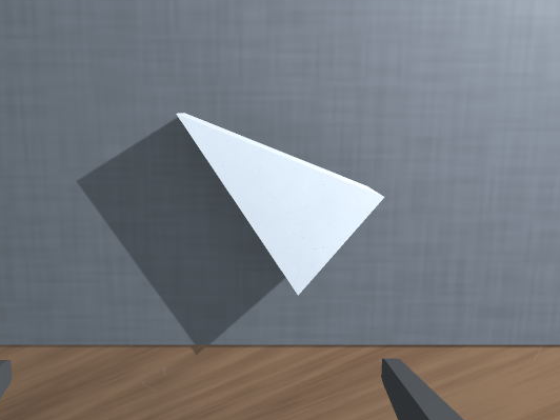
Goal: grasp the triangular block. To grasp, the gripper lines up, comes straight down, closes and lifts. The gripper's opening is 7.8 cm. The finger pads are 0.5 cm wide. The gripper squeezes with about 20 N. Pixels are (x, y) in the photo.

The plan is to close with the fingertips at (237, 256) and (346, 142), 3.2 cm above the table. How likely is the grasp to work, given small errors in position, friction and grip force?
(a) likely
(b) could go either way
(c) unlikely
a
